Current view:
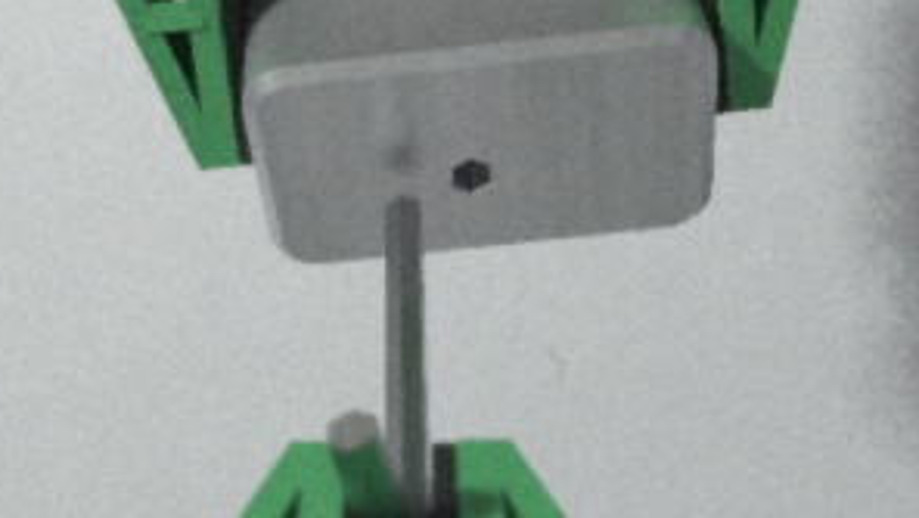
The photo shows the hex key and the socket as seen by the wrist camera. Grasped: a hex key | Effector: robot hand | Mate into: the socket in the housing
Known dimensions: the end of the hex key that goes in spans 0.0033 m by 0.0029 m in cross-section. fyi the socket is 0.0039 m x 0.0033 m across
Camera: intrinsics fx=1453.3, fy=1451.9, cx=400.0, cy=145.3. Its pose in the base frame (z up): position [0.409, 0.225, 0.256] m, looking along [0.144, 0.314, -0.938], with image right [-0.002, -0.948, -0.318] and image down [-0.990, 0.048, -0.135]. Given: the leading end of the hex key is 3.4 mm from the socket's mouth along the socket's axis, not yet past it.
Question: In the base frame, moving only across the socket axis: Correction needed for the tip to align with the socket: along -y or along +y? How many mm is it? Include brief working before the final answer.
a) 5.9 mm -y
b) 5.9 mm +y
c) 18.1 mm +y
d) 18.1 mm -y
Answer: Move right ≈ 6.2 mm, along [0.09, -0.96, -0.28]
Move farther from the camera ≈ 0.1 mm, along [-0.67, 0.15, -0.72]
y: 6.2 × -0.96 + 0.1 × 0.15 = -5.9 mm
Final answer: a

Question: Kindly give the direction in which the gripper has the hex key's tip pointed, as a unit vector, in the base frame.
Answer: [0.66, 0.24, -0.71]

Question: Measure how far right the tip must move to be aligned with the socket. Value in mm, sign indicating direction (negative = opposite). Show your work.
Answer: Tip at [403, 208], socket at [471, 177]
Gap along the axis ≈ 3.4 mm
Pushed straight in, it lands at [402, 182]
Its miss has a component of 69.6 px left
Scale that way ≈ 11.25 px/mm
Offset = 69.6 / 11.25 = 6.2 mm
Final answer: 6.2

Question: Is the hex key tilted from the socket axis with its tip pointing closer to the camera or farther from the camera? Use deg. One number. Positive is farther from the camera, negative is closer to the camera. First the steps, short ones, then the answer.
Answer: Tip at [403, 208]
30 mm back along its center line: [407, 458]
If it were straight, that would be at [421, 487]
The difference has a component of 27.4 px closer to the camera
At about 9.02 px/mm, that's 27.4 / 9.02 = 3.0 mm
Its back end leans asin(3.0 / 30) = 6° that way, so its tip points farther from the camera
Final answer: 6

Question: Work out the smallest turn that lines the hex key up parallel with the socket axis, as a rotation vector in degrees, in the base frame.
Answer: [1, -6, -1]

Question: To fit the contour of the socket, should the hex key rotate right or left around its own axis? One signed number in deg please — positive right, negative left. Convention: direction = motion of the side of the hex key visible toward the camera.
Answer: 7

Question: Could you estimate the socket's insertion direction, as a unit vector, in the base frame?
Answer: [0.73, 0.25, -0.63]

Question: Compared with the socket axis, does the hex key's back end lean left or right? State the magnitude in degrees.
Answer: left, 1 degree

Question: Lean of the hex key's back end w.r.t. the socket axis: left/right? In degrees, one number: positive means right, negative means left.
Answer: -1
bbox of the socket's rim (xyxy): [452, 161, 490, 192]
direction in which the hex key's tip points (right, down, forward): [-0.01, -0.55, 0.84]
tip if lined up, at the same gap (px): [474, 202]
